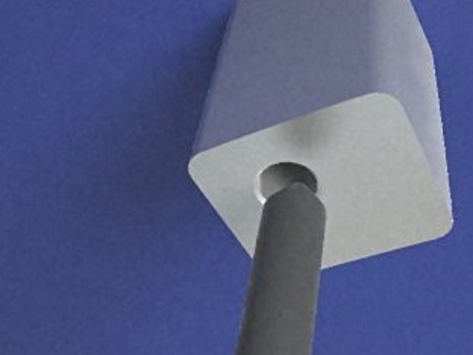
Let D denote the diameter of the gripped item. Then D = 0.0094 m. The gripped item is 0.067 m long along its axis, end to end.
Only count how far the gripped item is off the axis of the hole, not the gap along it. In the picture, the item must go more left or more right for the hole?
More left
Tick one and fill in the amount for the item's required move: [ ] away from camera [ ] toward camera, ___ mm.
Away from camera, 4.5 mm
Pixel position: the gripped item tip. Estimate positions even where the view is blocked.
(298, 188)
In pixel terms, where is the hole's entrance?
(287, 187)
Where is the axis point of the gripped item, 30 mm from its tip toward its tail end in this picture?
(274, 347)
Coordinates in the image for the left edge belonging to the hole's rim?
(257, 185)
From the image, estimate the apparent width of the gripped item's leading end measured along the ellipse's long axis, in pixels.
15 px
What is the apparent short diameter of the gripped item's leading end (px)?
11 px
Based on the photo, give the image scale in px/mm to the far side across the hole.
4.7
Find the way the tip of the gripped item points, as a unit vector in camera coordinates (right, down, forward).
[0.09, -0.81, 0.59]
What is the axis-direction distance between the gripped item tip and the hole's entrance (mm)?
4.8 mm
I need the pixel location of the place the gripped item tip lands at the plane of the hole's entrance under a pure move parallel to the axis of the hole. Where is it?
(300, 167)
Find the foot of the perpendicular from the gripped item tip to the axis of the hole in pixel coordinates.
(285, 208)
